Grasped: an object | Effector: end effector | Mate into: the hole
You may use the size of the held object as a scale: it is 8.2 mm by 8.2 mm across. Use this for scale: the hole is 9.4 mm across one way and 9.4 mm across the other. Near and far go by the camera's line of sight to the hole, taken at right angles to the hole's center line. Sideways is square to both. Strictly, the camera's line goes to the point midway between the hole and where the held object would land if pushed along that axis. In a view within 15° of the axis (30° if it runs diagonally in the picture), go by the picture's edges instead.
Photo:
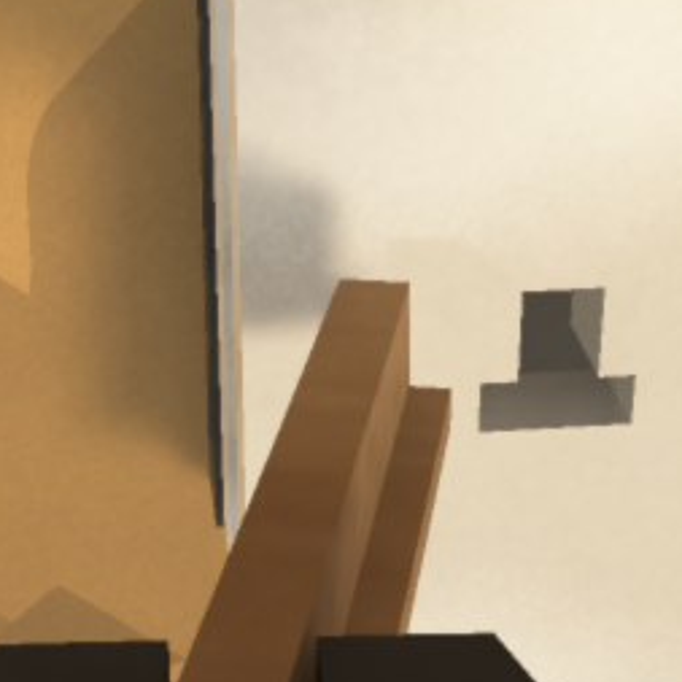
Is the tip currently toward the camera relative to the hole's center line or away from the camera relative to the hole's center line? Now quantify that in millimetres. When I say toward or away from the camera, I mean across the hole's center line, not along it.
Toward, 9.8 mm

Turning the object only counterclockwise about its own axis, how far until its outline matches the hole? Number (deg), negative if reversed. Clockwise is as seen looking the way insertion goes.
-1

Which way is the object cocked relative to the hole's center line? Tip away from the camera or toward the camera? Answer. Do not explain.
Away

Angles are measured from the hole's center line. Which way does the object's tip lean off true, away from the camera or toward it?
Away

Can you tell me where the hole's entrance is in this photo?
(559, 360)

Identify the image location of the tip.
(376, 347)

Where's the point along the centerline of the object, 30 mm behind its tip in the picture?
(275, 661)

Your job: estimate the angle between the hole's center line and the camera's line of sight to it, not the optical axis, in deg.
32°

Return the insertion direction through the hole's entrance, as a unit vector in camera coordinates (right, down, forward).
[-0.06, -0.43, 0.90]

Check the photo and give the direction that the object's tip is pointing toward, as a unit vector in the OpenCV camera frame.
[0.22, -0.36, 0.91]

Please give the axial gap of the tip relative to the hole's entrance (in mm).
7.8 mm

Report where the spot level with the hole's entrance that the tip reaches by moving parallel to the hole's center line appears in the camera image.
(356, 283)
